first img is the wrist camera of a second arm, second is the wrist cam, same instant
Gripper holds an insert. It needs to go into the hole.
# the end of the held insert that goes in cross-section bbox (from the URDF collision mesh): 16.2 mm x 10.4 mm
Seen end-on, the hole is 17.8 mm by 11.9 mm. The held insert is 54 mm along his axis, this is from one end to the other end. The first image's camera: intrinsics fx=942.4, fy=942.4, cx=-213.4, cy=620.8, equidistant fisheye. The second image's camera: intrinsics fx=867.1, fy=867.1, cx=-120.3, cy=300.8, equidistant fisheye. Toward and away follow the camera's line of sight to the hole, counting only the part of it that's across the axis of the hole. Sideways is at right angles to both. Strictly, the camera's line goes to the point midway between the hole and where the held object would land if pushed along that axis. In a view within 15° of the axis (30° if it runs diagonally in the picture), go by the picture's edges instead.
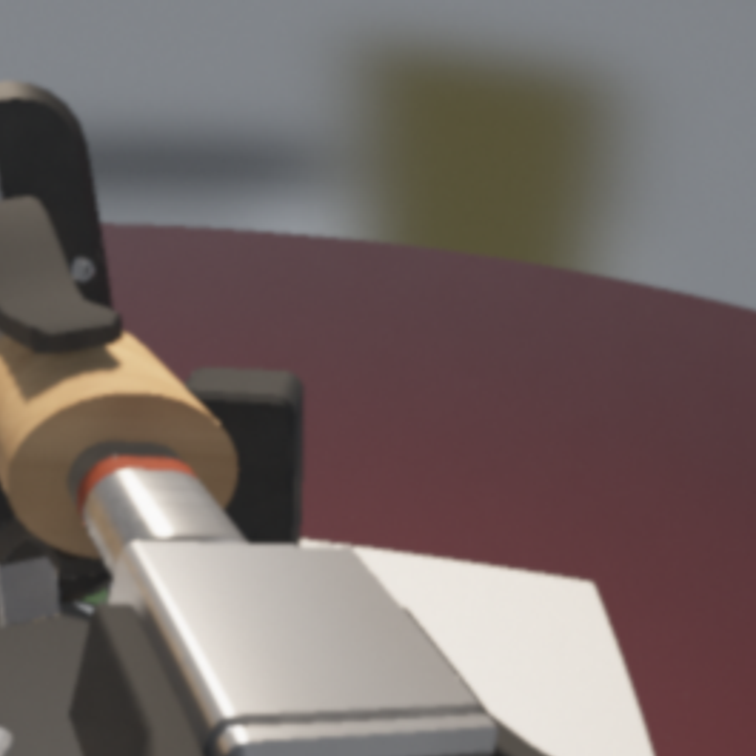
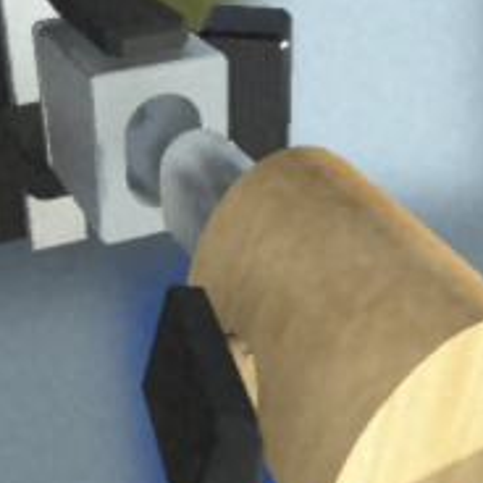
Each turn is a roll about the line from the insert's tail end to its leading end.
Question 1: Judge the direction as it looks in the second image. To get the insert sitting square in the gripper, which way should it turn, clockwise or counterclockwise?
clockwise

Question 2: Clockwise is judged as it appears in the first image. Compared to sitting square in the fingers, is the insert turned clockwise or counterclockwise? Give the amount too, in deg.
clockwise, 12°
